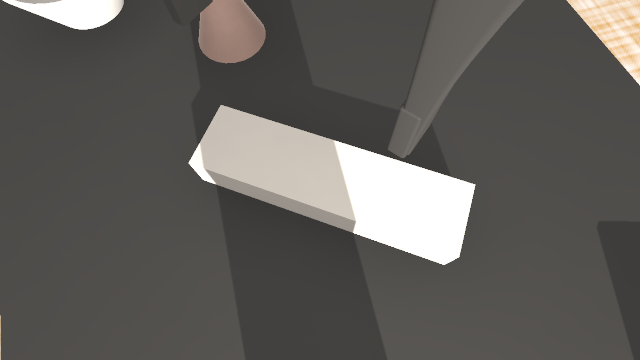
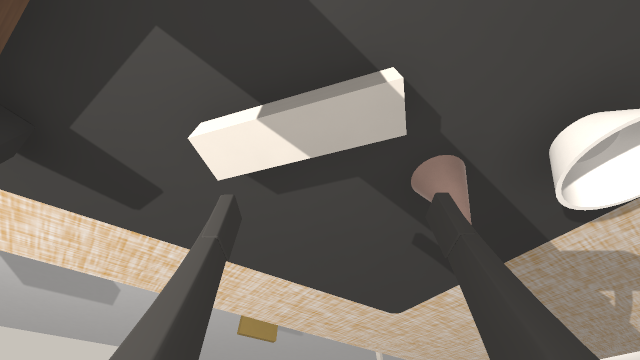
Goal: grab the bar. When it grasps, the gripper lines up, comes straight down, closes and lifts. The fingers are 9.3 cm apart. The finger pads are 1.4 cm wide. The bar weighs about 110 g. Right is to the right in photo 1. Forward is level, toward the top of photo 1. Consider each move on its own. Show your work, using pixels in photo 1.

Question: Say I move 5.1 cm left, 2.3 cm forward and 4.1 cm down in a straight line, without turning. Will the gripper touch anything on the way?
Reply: Path of the gripper's tip: (291, 67) to (199, 87)
Height above the table: 8.1 cm to 4.1 cm
Nothing is in the way.
Answer: No.

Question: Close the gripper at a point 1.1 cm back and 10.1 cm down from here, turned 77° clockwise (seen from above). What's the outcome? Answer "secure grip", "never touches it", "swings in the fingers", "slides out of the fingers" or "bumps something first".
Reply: Open fingertips: (274, 259) and (335, 129)
Their height above the table: -1.9 cm
Way in: a finger hits the table at (326, 102).
Answer: bumps something first

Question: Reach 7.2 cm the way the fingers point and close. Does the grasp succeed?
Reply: Open fingertips: (241, 113) and (374, 199)
Their height above the table: 0.9 cm
Way in: a finger hits the bar at (369, 204).
Answer: No

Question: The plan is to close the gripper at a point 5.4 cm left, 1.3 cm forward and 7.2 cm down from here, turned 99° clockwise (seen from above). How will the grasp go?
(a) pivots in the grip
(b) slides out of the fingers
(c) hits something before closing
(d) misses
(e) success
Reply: Open fingertips: (143, 188) and (270, 86)
Their height above the table: 1.0 cm
Way in: clear.
The fingers overlap it by 1.3 cm from their tips.
They meet a corner or a slope.
That's too steep for friction to hold.
Answer: b

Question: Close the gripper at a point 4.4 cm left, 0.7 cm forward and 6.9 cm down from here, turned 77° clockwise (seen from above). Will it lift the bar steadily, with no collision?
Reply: Open fingertips: (181, 215) and (262, 78)
Their height above the table: 1.3 cm
Way in: clear.
The fingers overlap it by 1.0 cm from their tips.
Width at the pads: 3.7 cm
Once gripped, the pads press on it head-on.
Weight: about 110 g
Center of mass: (328, 182), 6.4 cm horizontally from the middle of where it's gripped
The pads can hold that.
Answer: Yes.
